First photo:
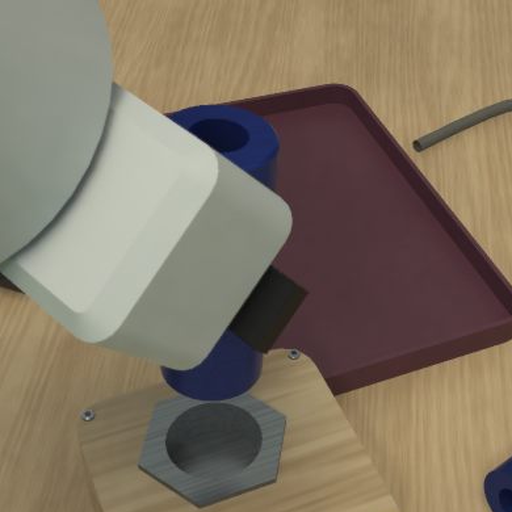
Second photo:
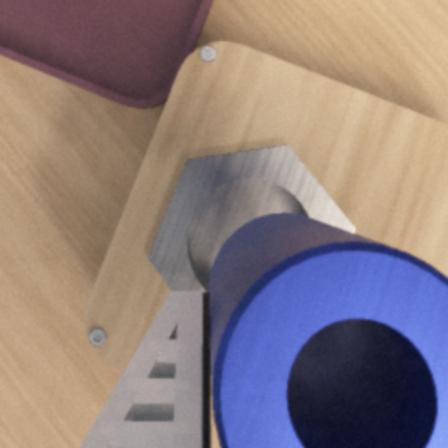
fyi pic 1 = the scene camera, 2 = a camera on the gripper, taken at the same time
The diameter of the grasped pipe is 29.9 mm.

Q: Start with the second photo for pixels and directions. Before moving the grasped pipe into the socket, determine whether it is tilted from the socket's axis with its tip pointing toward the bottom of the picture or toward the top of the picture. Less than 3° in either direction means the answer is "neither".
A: down

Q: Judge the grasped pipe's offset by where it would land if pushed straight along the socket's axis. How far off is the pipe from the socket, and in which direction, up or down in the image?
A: 3.0 mm down

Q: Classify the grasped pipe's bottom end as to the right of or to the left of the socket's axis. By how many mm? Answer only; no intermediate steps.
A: 4.3 mm right
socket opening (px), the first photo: [214, 439]
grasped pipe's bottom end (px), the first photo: [211, 363]
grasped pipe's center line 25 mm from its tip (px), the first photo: [213, 301]
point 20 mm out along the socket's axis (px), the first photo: [212, 400]
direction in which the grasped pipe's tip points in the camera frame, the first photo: [-0.15, 0.73, 0.67]
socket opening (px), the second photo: [251, 243]
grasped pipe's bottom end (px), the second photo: [286, 292]
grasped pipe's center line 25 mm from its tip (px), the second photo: [300, 312]
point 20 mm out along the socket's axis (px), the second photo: [256, 257]
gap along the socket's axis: 43.4 mm
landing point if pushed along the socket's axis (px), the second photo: [269, 256]
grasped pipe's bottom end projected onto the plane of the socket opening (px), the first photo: [216, 451]
